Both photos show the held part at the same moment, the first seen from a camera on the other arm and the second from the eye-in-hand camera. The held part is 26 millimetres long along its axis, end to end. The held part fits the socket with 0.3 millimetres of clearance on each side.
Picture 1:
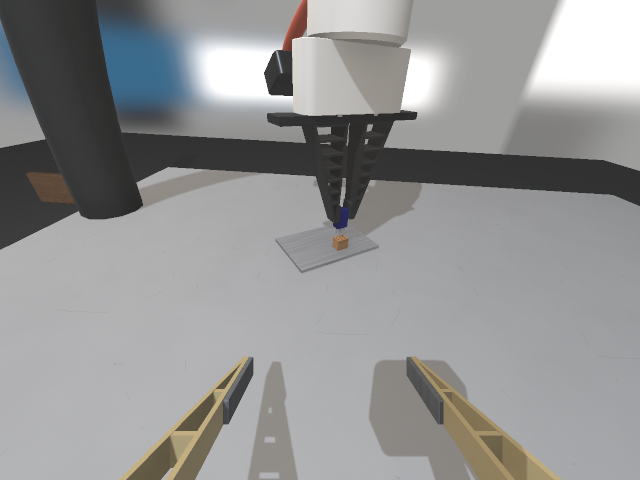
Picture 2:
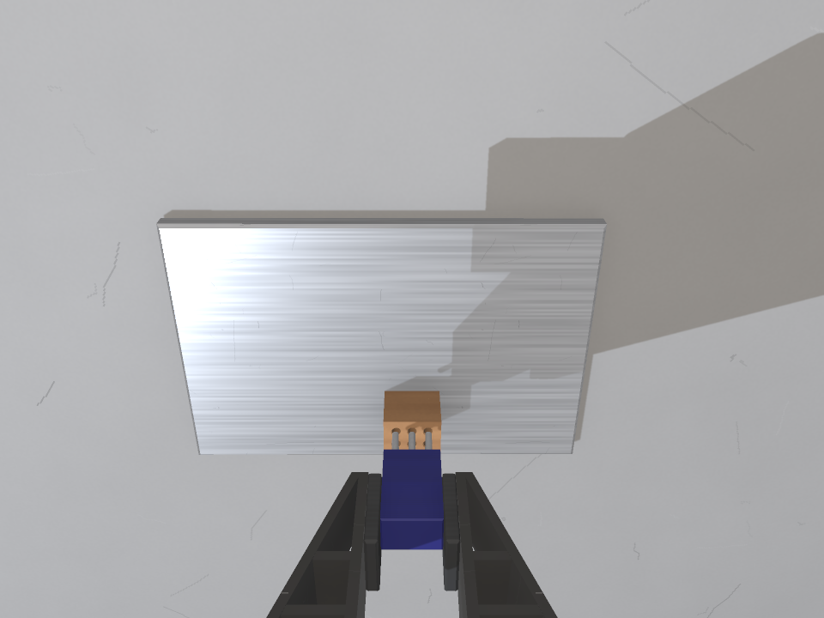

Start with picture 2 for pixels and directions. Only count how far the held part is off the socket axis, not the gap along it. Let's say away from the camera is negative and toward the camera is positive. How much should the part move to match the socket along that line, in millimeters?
-3.0 mm

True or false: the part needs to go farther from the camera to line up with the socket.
True

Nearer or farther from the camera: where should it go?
farther
